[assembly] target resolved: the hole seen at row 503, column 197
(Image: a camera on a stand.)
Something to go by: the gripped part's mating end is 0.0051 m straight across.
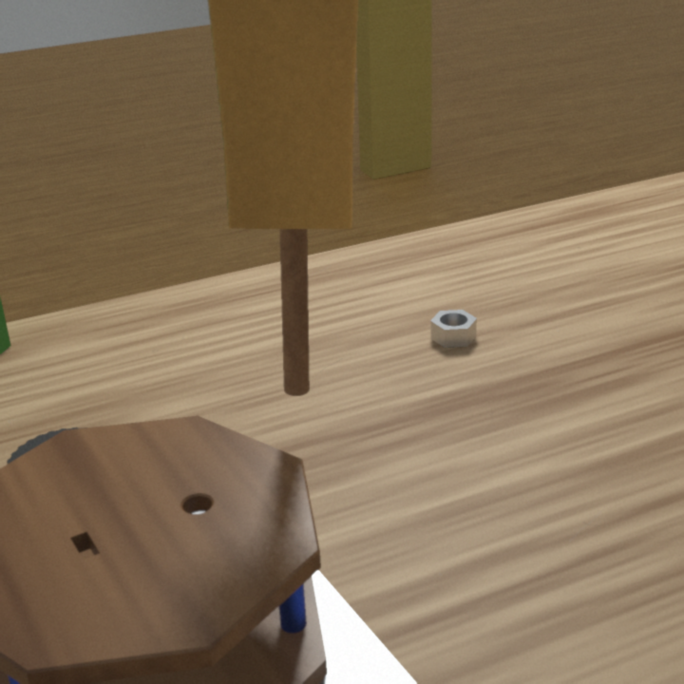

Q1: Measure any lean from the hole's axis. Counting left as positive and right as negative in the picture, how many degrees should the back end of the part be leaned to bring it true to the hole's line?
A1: 2°
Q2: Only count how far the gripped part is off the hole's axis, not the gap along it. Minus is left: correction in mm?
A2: -21 mm
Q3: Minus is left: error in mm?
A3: 21 mm
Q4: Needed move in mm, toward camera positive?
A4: 24 mm
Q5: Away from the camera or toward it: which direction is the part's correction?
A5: Toward the camera.
